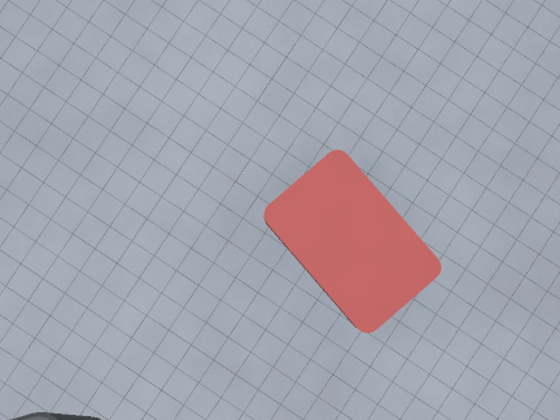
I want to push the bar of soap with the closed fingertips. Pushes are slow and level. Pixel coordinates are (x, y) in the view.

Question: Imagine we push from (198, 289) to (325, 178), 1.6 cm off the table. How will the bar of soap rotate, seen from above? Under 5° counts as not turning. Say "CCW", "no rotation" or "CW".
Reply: CW
